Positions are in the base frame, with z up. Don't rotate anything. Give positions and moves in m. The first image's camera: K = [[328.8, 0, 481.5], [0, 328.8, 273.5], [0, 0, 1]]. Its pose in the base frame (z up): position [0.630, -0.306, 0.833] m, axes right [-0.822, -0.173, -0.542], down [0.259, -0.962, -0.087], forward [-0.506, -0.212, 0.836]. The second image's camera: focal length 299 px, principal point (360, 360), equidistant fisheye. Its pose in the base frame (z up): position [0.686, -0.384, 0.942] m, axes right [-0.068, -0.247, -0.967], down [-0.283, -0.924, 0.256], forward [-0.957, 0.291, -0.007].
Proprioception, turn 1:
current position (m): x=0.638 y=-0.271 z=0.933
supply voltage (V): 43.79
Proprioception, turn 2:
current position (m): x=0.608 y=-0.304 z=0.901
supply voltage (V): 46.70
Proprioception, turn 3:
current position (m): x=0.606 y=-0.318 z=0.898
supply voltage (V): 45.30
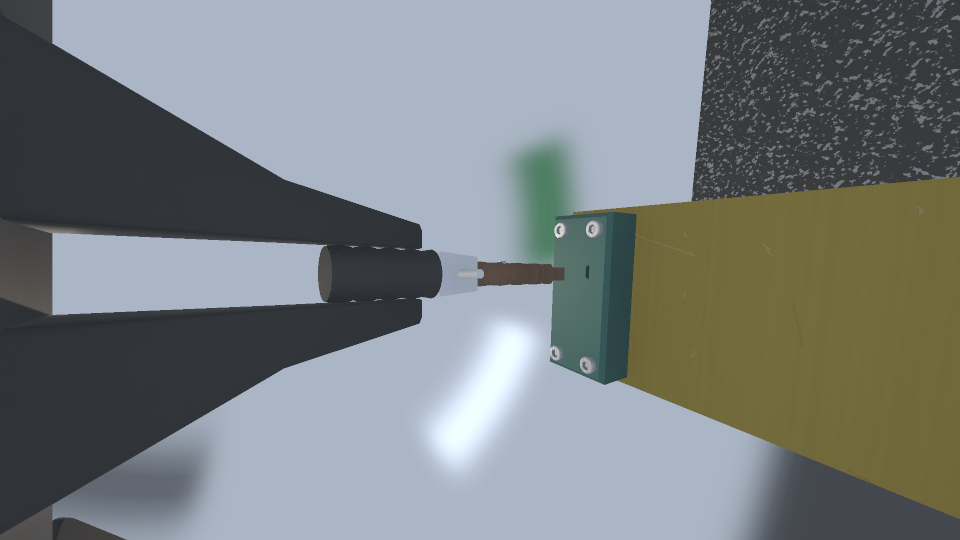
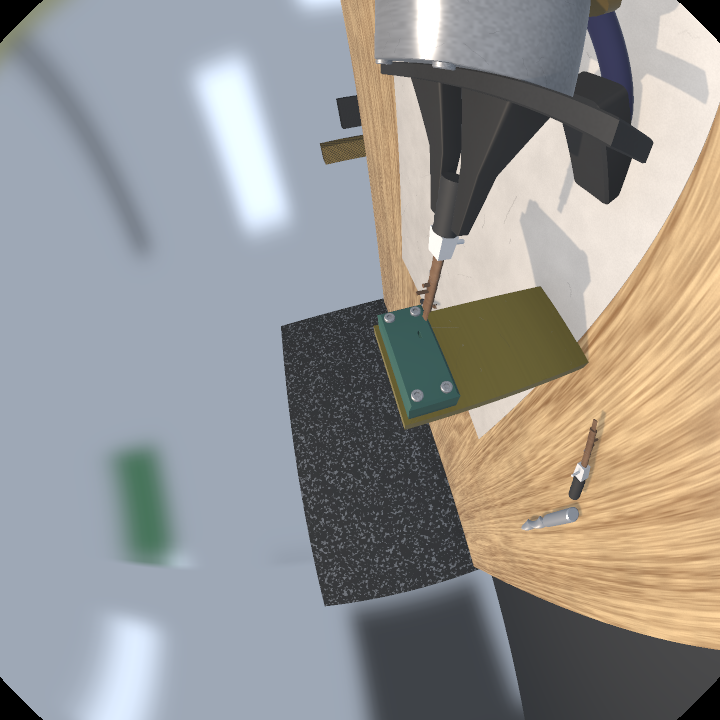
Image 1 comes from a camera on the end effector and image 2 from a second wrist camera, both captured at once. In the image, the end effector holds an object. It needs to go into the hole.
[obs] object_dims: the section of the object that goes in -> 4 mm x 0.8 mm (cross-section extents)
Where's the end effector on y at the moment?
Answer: -0.318

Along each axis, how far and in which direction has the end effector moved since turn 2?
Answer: x=-0.002 y=-0.014 z=-0.003
